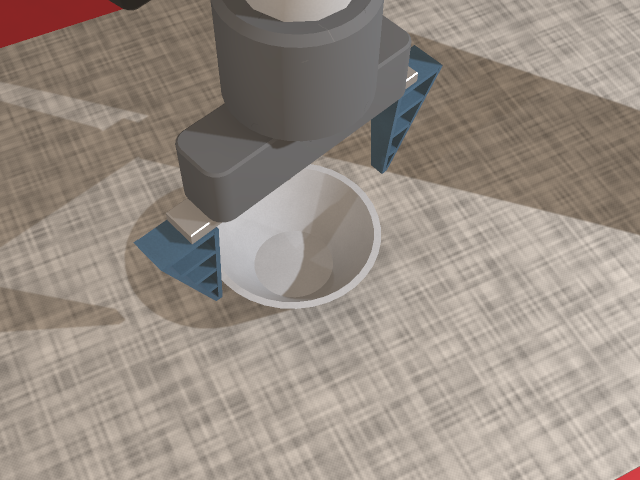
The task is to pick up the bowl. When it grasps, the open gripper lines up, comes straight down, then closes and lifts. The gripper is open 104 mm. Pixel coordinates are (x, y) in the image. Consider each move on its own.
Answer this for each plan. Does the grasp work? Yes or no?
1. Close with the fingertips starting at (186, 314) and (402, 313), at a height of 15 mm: No
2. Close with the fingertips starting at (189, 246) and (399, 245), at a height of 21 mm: Yes
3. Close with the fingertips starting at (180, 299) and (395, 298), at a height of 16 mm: No
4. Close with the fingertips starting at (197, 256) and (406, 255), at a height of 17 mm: Yes
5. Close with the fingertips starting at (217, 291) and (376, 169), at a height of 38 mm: No
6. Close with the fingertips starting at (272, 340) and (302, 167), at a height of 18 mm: Yes
